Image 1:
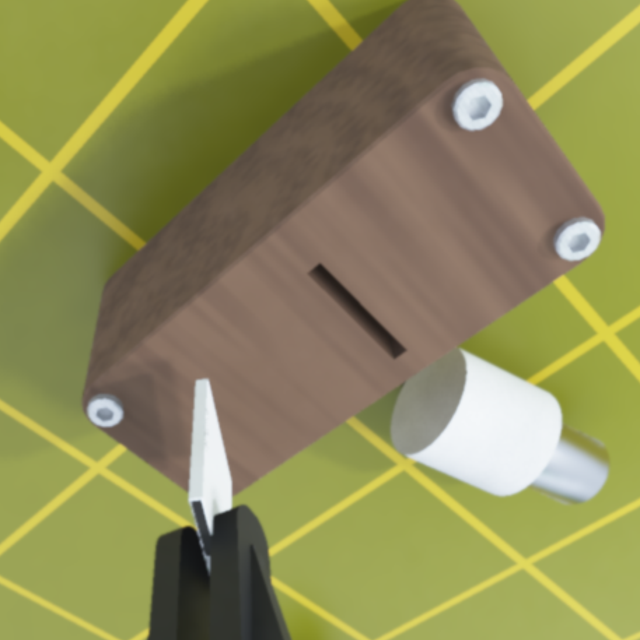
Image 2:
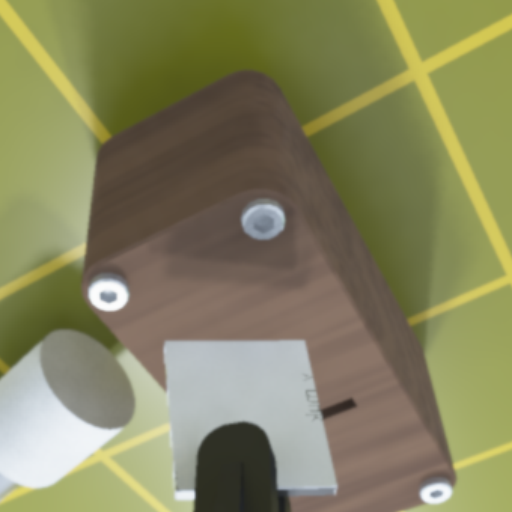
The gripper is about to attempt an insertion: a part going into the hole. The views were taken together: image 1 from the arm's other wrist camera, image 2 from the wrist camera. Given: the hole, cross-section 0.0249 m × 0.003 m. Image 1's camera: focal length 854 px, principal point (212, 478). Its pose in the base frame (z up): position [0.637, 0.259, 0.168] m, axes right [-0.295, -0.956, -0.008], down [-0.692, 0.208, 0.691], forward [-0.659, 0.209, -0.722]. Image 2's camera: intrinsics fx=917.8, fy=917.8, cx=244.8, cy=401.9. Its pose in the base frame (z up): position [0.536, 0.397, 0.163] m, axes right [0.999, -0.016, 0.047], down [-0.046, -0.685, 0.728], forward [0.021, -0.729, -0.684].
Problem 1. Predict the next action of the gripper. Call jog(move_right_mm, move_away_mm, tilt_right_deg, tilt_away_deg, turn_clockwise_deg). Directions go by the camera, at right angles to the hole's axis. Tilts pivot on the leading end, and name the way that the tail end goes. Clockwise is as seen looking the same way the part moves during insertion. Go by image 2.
jog(10.3, 31.0, -4, -1, -34)

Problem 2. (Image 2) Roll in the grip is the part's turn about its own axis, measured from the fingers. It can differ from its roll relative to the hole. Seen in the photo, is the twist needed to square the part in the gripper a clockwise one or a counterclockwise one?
It's a counterclockwise twist.
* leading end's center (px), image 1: (214, 432)
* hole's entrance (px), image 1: (358, 313)
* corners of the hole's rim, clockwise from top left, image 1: (306, 273), (320, 262), (407, 350), (394, 359)
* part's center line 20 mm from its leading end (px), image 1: (212, 504)
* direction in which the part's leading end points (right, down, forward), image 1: [0.02, -0.65, 0.76]
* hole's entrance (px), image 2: (298, 423)
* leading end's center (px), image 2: (234, 344)
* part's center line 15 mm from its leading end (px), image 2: (244, 408)
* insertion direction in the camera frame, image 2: [-0.05, -0.73, 0.68]
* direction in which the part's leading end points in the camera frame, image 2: [-0.11, -0.73, 0.68]
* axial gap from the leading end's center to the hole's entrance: 8.2 mm
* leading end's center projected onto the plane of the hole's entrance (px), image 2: (232, 312)
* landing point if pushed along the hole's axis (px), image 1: (214, 404)
